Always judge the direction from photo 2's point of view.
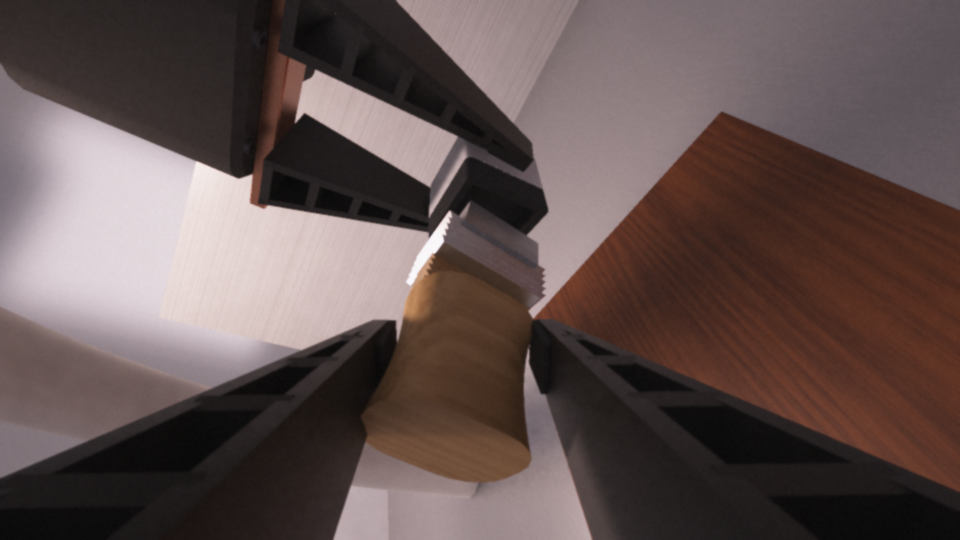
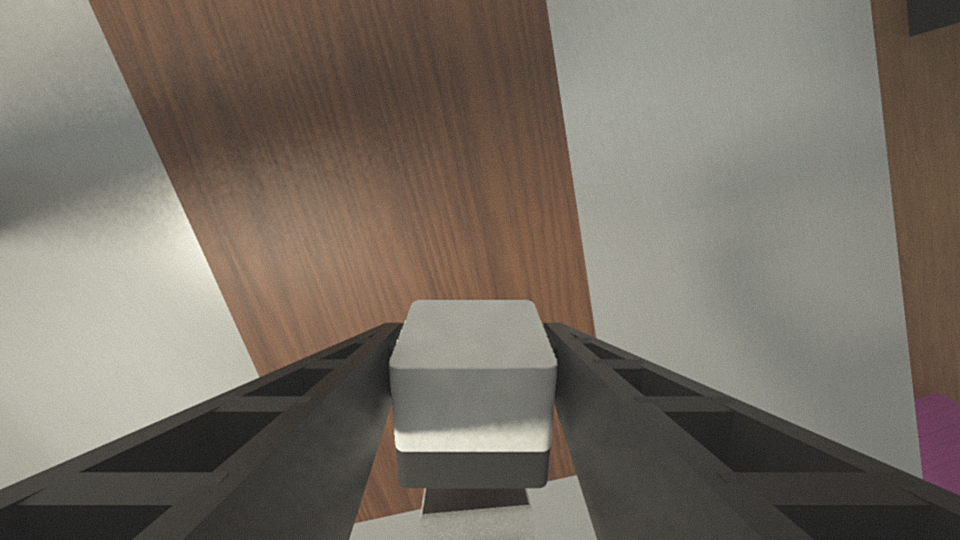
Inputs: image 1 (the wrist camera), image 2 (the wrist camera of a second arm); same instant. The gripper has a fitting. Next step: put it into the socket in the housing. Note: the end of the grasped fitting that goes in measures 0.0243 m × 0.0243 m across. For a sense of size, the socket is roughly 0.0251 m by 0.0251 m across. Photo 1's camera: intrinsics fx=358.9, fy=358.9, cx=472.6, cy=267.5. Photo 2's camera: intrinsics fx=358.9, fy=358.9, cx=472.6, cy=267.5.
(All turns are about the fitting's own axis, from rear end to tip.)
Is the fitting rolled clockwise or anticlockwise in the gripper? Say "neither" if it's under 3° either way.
Anticlockwise
